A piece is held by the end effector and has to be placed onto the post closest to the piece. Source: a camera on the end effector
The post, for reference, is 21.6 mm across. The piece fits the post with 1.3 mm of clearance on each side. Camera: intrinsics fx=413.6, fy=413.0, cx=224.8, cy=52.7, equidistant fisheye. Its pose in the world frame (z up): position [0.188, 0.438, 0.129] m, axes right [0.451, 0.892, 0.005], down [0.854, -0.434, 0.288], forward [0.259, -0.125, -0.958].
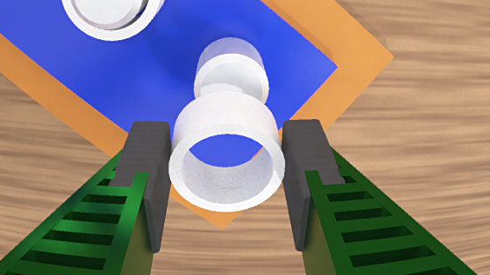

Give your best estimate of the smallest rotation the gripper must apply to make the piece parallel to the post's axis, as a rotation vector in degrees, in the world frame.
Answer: [-2, -7, 0]

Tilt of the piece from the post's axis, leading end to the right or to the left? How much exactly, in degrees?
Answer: Left, 0.9 degrees

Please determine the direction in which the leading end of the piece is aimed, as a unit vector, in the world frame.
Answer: [-0.12, 0.04, -0.99]

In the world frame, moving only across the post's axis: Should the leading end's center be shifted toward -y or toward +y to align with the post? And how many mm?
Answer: +y, 7.3 mm

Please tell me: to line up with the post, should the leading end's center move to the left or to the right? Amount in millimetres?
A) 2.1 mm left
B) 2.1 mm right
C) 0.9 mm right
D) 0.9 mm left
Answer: B

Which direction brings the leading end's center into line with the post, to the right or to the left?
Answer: Right

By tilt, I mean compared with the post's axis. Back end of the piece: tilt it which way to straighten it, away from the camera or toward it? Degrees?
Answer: Toward the camera, 7.3°

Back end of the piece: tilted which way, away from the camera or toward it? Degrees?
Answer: Away from the camera, 7.3°

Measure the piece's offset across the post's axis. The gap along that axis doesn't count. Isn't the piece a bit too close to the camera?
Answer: No
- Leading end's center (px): (225, 135)
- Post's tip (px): (231, 92)
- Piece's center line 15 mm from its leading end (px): (227, 168)
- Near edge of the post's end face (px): (230, 62)
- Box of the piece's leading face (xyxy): [173, 90, 276, 174]
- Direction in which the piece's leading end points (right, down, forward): [-0.02, -0.41, 0.91]
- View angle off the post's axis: 22.1 degrees
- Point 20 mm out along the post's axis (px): (233, 123)
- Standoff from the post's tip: 2.1 mm
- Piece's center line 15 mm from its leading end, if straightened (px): (225, 162)
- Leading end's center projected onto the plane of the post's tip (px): (225, 132)
